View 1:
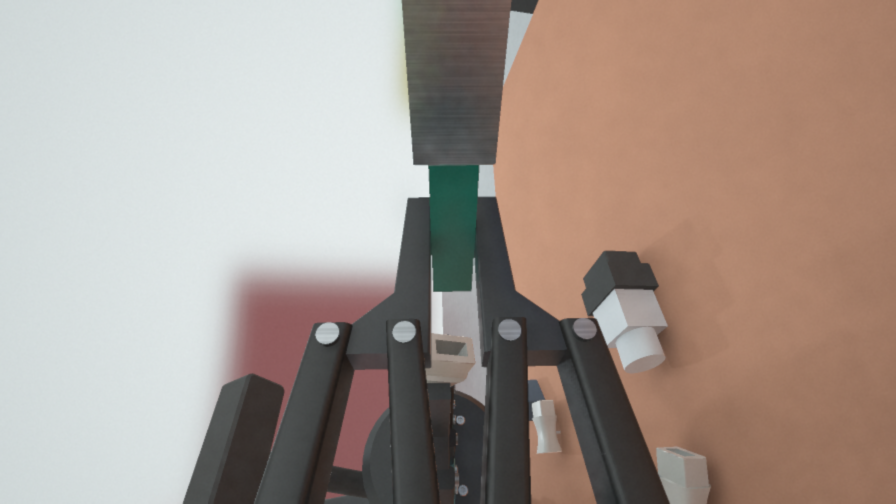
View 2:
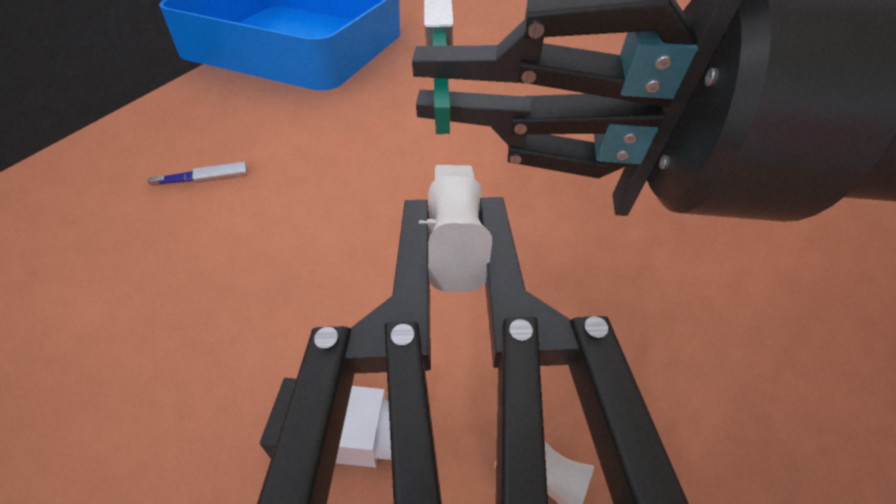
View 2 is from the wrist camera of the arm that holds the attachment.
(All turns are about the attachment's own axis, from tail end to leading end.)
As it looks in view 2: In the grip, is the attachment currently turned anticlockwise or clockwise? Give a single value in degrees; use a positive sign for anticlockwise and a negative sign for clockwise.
-4.0
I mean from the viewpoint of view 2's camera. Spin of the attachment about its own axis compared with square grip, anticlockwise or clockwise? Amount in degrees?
clockwise, 4.0°
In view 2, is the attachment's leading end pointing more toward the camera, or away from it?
away
